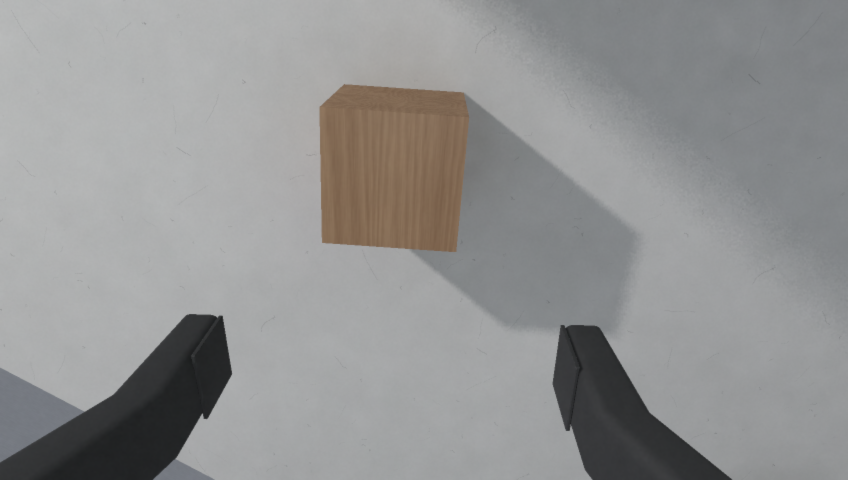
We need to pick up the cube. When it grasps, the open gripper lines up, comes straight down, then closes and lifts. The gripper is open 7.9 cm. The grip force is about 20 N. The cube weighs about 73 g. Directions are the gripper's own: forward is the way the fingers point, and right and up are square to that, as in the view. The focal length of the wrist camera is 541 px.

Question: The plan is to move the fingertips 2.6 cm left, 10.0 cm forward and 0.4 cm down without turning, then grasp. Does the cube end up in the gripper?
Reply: No

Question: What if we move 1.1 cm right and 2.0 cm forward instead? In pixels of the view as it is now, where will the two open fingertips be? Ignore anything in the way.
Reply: (292, 302) and (580, 310)
